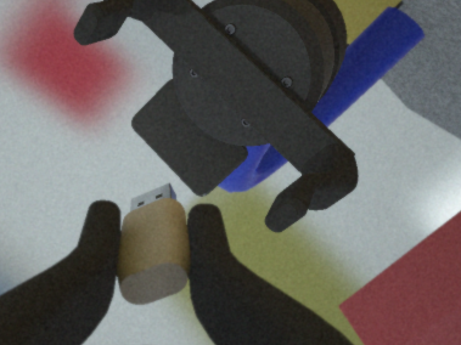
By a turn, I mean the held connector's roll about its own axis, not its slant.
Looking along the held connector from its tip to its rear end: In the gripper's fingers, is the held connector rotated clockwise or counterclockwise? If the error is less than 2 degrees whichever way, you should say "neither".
Clockwise

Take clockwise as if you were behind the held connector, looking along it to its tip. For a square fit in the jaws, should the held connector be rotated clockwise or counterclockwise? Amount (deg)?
27 degrees clockwise

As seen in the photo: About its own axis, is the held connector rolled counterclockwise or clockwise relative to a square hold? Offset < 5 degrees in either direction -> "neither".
Counterclockwise
